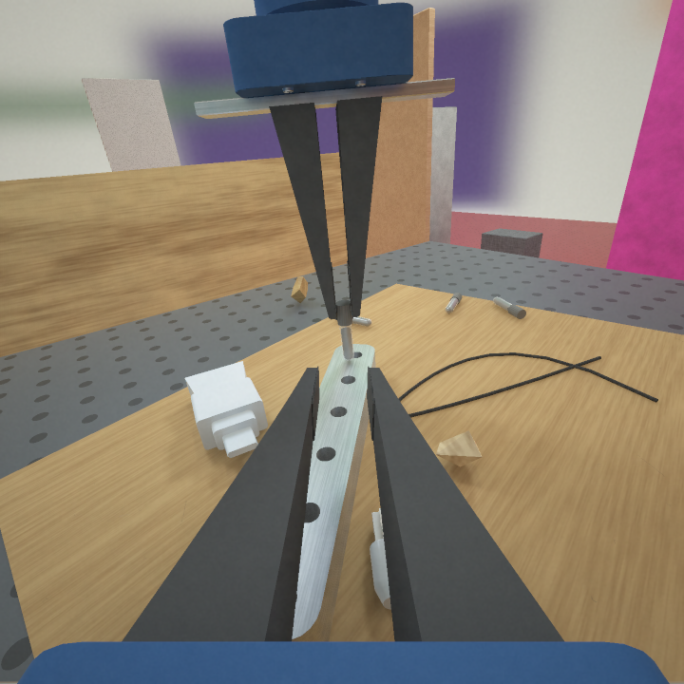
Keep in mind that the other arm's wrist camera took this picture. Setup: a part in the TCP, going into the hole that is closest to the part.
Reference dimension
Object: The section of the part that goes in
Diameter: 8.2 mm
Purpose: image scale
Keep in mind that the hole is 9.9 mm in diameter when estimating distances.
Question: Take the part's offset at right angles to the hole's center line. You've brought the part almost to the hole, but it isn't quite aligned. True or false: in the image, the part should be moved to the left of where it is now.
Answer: False

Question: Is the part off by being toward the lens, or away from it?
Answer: Toward the lens, 8.0 mm.

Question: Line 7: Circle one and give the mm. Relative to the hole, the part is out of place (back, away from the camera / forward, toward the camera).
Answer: Forward, toward the camera, 8.0 mm

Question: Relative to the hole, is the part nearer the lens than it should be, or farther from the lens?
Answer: Nearer
